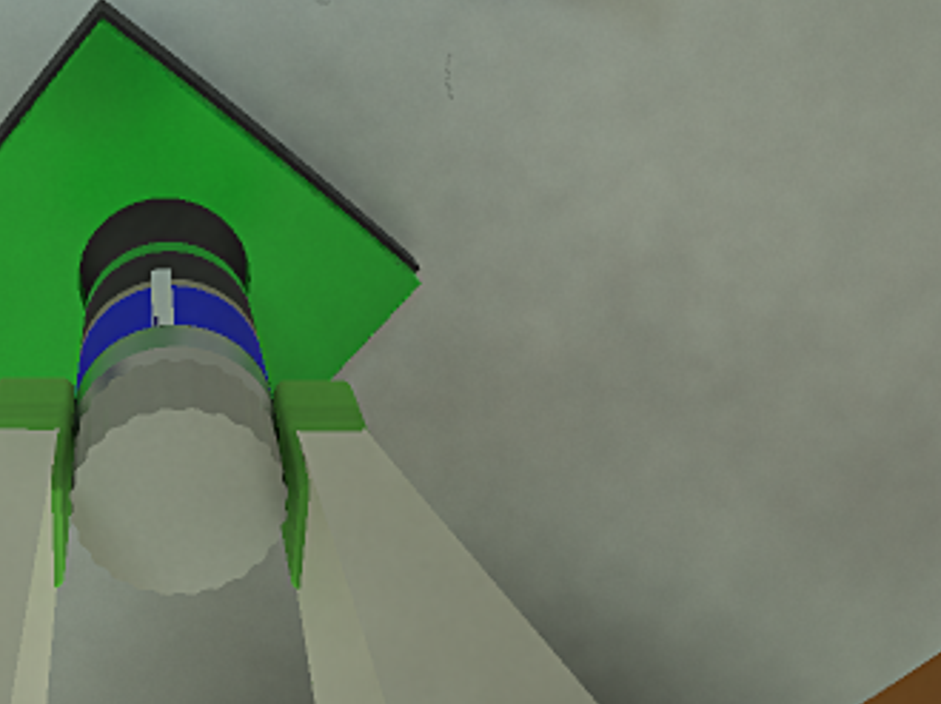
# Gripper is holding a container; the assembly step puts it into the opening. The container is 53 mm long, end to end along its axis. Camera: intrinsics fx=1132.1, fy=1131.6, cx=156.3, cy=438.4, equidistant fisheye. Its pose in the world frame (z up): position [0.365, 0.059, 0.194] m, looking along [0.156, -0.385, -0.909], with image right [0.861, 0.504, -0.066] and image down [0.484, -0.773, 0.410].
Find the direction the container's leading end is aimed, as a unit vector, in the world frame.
[-0.10, 0.01, -0.99]

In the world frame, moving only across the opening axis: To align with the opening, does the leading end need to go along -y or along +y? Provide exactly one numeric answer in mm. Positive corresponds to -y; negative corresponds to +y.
+1.6

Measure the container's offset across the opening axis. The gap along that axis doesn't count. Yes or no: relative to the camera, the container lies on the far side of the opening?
No

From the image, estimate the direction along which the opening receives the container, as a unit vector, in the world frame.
[-0.10, 0.01, -1.00]

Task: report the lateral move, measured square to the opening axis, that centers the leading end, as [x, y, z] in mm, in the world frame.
[0.8, -1.6, -0.1]

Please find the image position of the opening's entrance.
(164, 280)

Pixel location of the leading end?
(167, 315)

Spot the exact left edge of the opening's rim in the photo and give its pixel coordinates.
(78, 285)

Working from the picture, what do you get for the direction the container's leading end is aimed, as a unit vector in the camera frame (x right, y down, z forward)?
[-0.01, -0.47, 0.89]

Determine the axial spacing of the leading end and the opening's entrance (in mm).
19.9 mm

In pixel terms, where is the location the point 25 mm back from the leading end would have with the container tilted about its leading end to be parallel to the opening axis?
(171, 389)

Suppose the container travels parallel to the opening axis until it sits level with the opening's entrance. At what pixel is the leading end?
(165, 270)

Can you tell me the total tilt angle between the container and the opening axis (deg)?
0°
